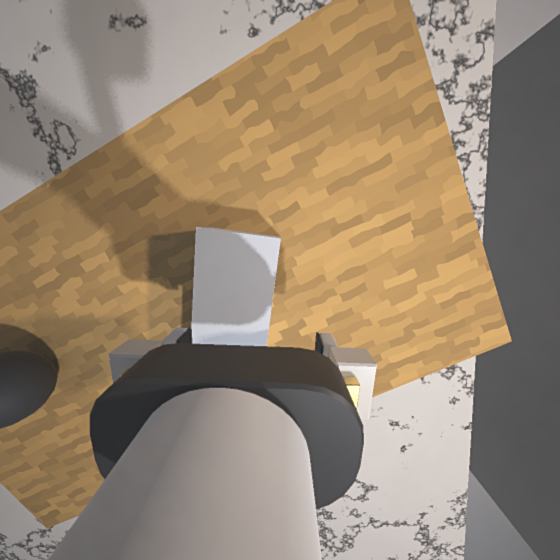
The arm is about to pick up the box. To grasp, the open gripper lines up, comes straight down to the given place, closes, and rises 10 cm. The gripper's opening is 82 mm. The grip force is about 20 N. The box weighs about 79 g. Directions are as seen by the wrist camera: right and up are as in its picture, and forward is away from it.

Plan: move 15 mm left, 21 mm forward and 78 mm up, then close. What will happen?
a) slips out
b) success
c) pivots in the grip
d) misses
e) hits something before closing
b

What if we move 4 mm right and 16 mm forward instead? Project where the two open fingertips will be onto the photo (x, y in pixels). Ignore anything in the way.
(207, 334) and (316, 339)

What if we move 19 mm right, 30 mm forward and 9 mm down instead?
(230, 341) and (332, 345)
